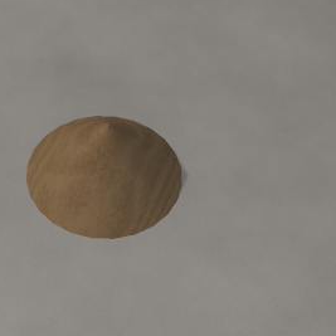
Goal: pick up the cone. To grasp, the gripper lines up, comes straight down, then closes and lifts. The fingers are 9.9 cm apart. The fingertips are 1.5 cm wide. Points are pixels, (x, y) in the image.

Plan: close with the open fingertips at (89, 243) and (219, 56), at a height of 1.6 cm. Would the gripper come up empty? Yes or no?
Yes
